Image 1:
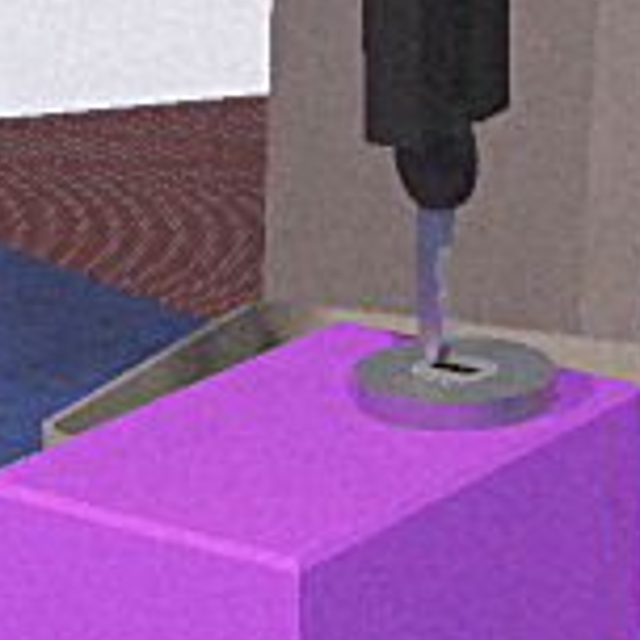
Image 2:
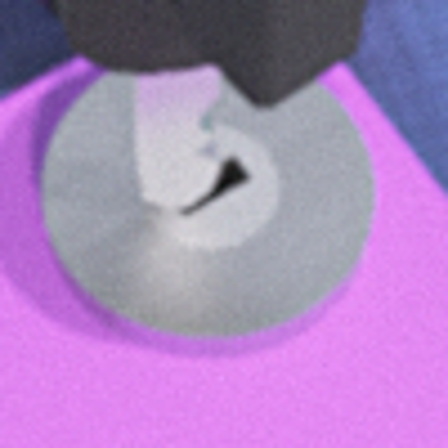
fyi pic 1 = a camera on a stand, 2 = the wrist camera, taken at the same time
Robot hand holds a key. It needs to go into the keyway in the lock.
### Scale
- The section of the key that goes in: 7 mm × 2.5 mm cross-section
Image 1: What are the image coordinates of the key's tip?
[437, 358]
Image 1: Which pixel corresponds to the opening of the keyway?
[455, 368]
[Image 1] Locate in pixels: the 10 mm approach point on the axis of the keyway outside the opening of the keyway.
[454, 306]
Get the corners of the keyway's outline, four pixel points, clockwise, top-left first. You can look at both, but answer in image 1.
[428, 366], [440, 361], [481, 369], [469, 375]
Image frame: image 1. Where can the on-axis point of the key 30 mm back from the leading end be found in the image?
[434, 171]
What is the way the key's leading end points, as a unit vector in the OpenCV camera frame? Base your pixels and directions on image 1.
[-0.01, 0.94, 0.35]
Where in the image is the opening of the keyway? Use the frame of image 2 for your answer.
[209, 185]
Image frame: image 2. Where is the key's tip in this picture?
[178, 196]
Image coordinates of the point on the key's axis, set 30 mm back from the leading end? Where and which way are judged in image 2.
[178, 15]
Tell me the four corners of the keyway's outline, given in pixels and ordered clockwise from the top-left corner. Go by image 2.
[165, 192], [234, 153], [253, 179], [183, 218]
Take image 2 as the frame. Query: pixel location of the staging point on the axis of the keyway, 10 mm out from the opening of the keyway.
[211, 131]
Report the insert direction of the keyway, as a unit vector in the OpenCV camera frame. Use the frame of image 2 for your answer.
[0.00, 0.35, 0.94]
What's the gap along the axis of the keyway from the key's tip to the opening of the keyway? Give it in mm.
1.0 mm
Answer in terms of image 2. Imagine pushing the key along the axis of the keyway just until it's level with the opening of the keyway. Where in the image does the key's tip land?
[178, 201]
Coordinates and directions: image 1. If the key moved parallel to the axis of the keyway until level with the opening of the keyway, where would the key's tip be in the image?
[437, 364]
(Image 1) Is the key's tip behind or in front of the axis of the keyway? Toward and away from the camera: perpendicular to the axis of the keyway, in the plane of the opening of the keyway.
behind
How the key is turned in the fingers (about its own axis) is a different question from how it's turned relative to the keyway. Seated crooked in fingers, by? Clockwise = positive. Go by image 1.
+27°
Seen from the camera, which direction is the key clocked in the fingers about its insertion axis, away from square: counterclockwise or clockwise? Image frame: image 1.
clockwise
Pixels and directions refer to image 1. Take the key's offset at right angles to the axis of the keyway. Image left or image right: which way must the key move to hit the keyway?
Image right
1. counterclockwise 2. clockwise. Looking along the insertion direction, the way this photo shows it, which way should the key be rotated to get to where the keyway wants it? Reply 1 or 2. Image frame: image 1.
1
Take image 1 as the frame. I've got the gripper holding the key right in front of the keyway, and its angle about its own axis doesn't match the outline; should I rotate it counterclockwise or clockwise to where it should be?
Rotate it 22° counterclockwise.
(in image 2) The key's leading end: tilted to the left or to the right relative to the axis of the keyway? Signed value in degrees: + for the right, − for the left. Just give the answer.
0
